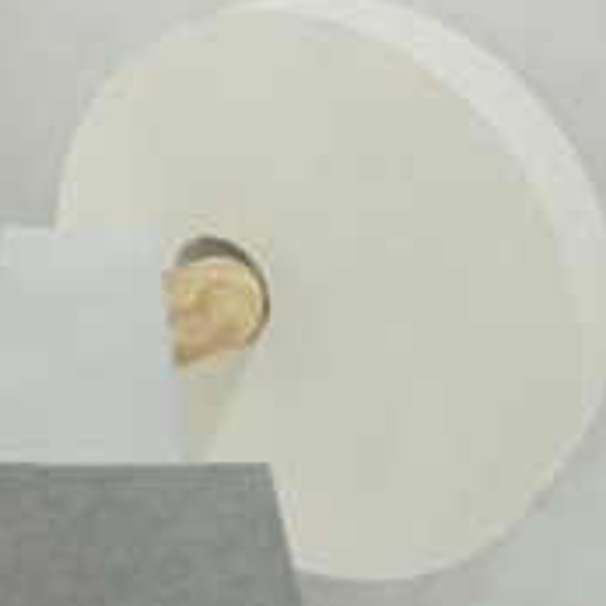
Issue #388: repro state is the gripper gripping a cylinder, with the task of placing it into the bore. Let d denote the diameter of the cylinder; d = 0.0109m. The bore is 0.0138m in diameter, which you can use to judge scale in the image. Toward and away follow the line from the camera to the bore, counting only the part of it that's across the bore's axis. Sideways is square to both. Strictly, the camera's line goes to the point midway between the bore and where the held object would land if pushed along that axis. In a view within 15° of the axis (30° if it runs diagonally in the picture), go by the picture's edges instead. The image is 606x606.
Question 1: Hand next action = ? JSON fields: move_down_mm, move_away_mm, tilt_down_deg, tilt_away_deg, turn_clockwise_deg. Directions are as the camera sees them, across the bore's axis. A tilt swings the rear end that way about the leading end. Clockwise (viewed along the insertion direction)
{"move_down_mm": -1.3, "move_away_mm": 1.3, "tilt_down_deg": 6, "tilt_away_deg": 16, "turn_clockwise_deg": 0}
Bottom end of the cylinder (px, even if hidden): (223, 301)
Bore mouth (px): (218, 292)
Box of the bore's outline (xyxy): [173, 238, 266, 344]
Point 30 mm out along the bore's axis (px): (50, 387)
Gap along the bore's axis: 1.5 mm
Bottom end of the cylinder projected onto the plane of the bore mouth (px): (231, 297)
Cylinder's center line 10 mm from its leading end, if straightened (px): (172, 331)
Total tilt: 16.8°
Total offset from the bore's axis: 1.8 mm
